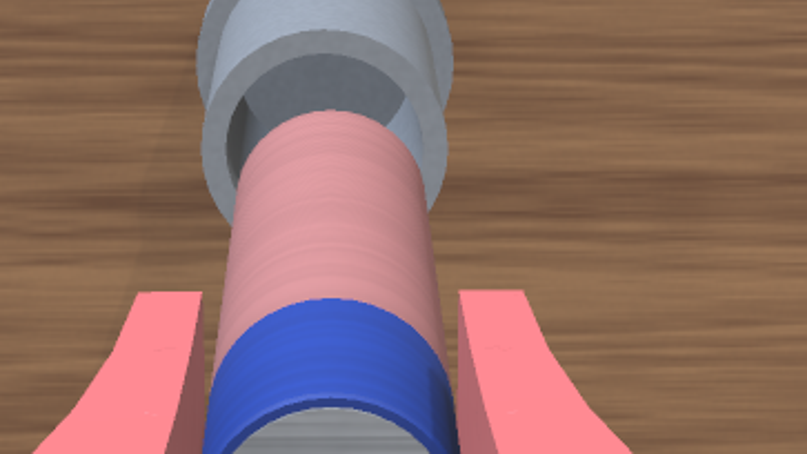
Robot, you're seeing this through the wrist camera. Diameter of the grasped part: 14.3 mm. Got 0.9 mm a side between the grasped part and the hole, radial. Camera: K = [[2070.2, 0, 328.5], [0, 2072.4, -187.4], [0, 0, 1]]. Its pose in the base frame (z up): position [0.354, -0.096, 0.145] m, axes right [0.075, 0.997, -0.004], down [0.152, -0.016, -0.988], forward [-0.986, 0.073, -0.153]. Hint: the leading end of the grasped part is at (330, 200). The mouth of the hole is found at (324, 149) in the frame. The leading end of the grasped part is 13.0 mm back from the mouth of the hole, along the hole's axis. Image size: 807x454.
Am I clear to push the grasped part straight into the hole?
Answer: Yes. It's lined up and straight, so push it straight in.
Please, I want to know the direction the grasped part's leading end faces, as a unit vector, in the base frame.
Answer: [-1.00, 0.08, 0.00]
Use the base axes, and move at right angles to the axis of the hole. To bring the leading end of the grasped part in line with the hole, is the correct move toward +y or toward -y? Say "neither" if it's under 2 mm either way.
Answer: neither
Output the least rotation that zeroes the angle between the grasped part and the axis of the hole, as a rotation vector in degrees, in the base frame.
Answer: [0, 0, 0]
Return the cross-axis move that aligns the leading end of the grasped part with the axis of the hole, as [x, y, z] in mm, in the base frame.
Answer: [0.0, -0.5, -0.3]
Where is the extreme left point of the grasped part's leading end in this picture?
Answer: (236, 200)
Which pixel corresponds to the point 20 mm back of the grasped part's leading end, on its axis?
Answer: (331, 302)
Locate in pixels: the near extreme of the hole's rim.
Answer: (324, 53)
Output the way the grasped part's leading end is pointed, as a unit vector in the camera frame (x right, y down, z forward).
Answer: [0.00, -0.15, 0.99]
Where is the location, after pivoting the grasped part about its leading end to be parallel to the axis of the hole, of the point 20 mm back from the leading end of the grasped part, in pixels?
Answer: (331, 302)
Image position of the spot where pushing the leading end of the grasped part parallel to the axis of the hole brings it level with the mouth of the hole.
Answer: (330, 146)
